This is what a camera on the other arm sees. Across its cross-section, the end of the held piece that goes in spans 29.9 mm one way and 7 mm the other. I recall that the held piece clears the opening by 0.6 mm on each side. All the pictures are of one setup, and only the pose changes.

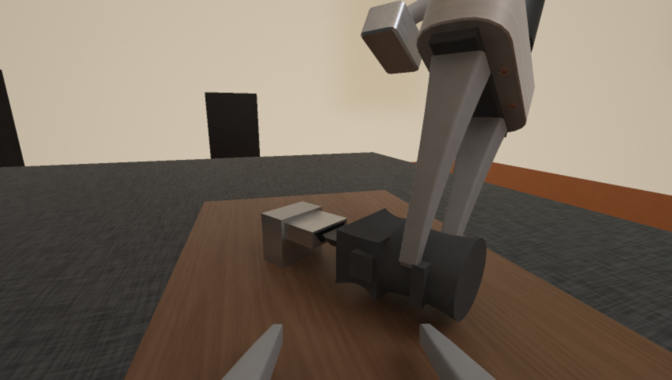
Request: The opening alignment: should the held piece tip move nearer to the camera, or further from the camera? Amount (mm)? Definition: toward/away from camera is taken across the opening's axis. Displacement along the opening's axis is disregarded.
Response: 0.2 mm further

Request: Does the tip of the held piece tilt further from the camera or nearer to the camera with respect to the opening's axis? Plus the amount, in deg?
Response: 0°

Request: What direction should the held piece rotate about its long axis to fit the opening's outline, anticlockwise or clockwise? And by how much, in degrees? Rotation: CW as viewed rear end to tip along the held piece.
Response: 0°
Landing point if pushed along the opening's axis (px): x=330, y=232
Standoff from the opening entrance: 2.8 mm

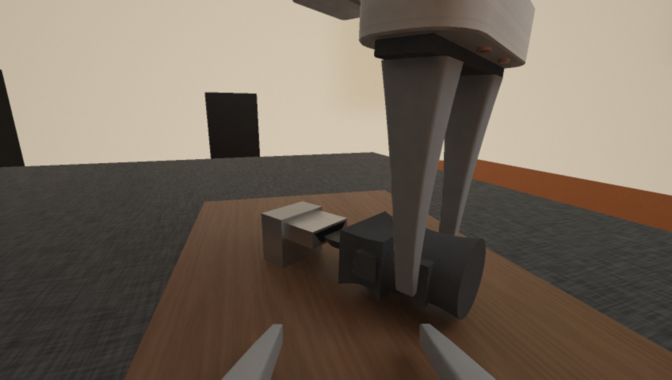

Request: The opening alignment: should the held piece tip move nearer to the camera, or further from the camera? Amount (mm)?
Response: 2.3 mm nearer

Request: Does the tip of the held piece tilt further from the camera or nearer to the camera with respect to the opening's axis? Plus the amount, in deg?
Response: 2° nearer

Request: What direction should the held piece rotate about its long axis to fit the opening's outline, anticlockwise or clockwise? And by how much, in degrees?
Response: 2° anticlockwise
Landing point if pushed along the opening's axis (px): x=332, y=234
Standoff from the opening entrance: 2.3 mm

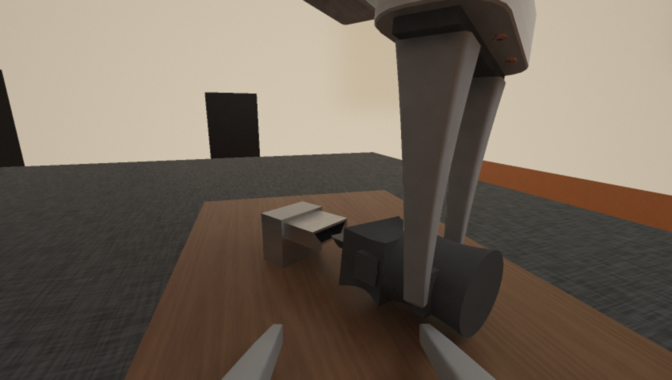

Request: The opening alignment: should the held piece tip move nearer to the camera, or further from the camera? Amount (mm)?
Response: 0.6 mm further

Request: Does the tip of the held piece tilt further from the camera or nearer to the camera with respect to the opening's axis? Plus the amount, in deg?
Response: 5° further

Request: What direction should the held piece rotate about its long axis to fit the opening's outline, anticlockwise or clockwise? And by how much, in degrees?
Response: 6° anticlockwise
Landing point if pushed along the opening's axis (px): x=330, y=232
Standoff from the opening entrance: 11.4 mm
